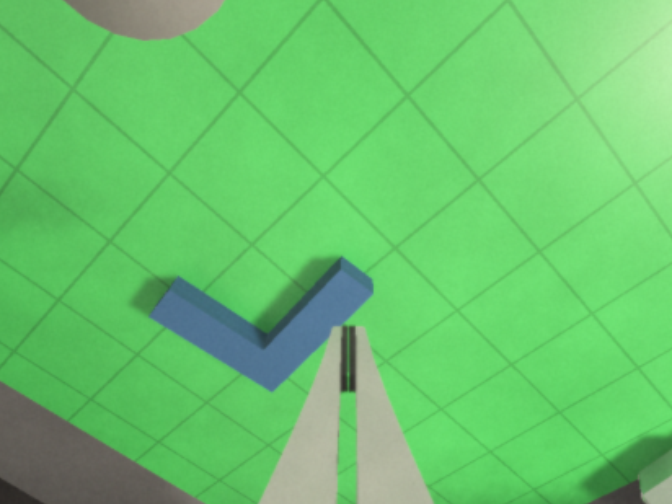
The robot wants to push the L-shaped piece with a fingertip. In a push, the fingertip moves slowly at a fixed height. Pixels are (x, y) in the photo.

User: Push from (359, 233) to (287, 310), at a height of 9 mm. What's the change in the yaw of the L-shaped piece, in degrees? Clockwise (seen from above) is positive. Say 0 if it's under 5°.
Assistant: 0
